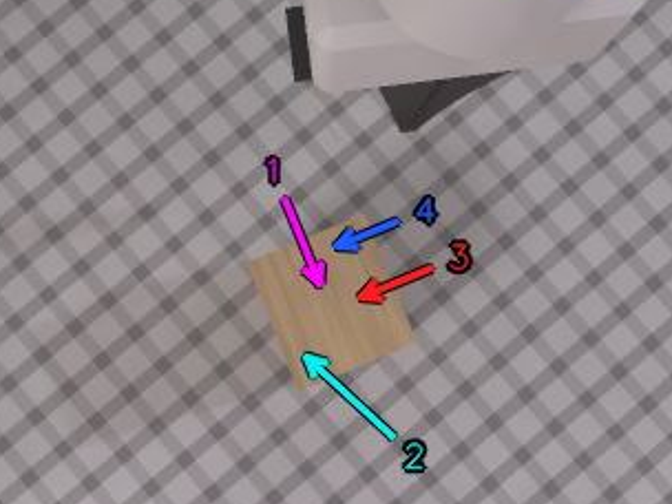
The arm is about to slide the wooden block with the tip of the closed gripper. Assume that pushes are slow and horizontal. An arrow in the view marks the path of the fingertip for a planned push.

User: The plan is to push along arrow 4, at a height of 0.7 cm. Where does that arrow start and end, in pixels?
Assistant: From (396, 221) to (337, 246)

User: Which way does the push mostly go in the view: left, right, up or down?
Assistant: left

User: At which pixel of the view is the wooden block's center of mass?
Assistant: (330, 306)

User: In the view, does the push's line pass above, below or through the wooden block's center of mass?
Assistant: Above it

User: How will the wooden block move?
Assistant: It slides, and turns counterclockwise by about 30° (seen from above).
